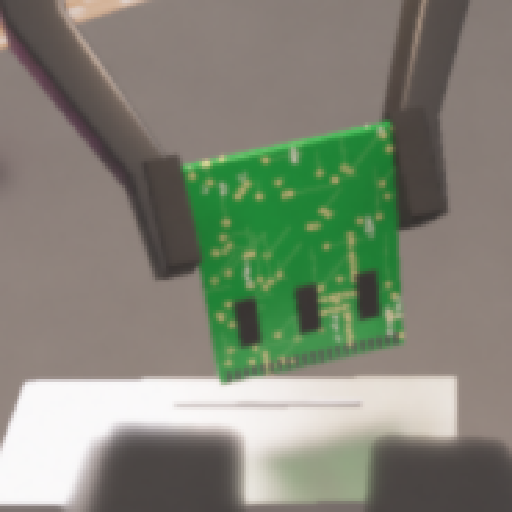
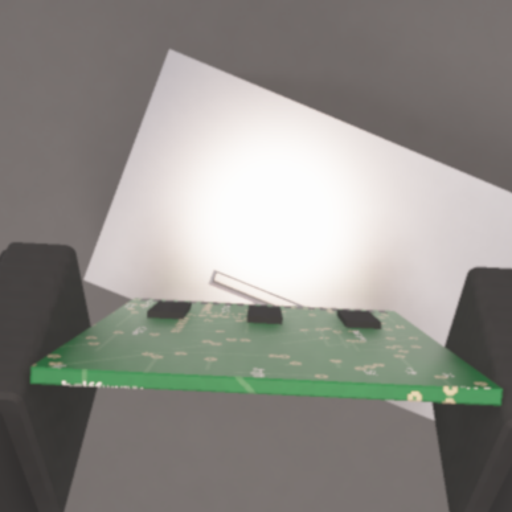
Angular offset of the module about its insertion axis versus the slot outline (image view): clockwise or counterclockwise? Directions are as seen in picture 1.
counterclockwise
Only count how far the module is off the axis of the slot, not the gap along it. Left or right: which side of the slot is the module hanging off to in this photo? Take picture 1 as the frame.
right
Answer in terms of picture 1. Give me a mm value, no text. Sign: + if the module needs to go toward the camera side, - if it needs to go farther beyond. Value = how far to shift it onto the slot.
-1.4
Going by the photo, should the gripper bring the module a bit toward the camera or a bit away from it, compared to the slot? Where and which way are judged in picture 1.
A bit away from the camera, 1.4 mm.
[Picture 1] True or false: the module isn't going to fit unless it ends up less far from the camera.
False
